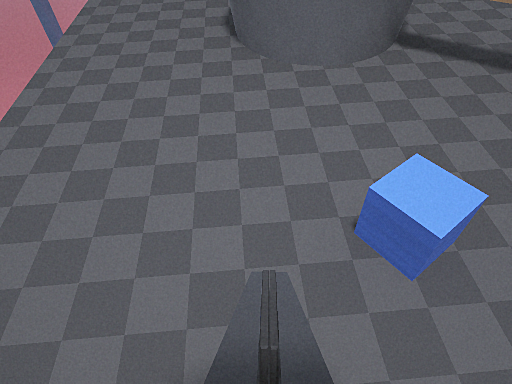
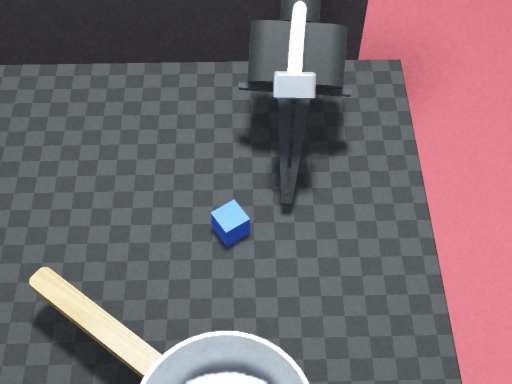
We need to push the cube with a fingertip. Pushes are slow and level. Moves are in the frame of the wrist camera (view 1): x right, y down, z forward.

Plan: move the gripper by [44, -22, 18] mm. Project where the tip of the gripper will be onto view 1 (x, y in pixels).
[381, 215]

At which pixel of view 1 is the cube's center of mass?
[414, 216]

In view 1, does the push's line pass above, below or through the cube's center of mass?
Above it

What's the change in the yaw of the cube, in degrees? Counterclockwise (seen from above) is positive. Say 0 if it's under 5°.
-15
